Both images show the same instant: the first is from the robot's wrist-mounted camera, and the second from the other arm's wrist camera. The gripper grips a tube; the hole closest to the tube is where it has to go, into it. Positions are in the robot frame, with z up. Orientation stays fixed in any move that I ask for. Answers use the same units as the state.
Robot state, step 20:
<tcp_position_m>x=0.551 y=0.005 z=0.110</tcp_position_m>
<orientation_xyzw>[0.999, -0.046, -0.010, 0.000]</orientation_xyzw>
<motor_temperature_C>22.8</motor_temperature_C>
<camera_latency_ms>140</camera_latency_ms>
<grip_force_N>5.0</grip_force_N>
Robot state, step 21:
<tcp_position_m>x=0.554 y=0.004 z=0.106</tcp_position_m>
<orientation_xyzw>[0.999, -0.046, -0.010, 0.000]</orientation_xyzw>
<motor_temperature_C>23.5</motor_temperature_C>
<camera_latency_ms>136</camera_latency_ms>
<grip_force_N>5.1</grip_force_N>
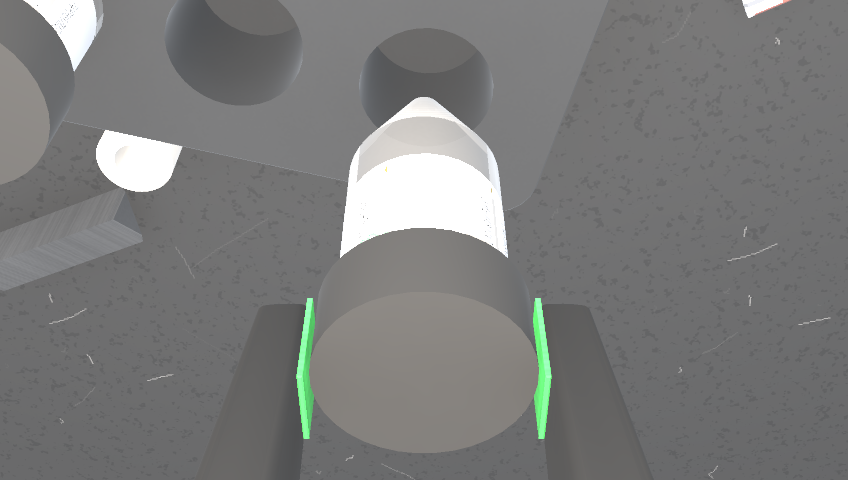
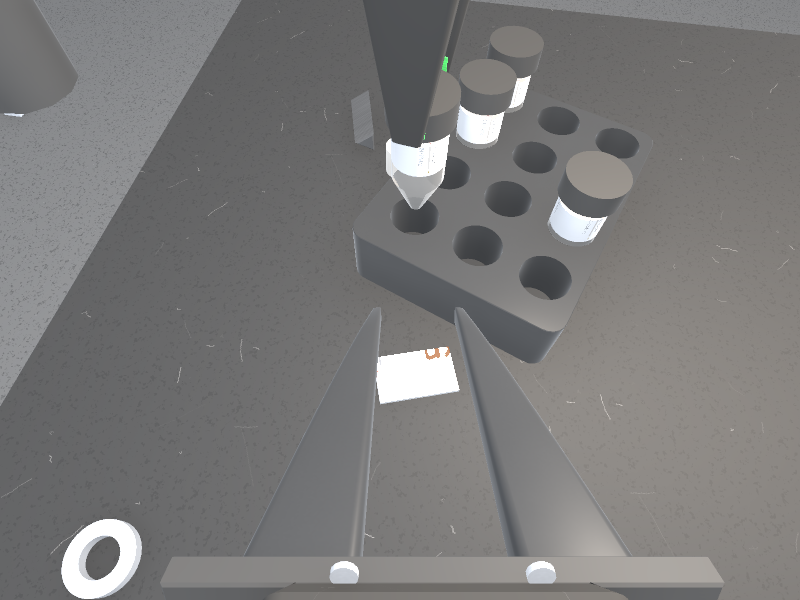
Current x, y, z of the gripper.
x=0.554 y=0.004 z=0.106
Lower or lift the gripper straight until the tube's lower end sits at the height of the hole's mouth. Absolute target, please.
x=0.554 y=0.004 z=0.098
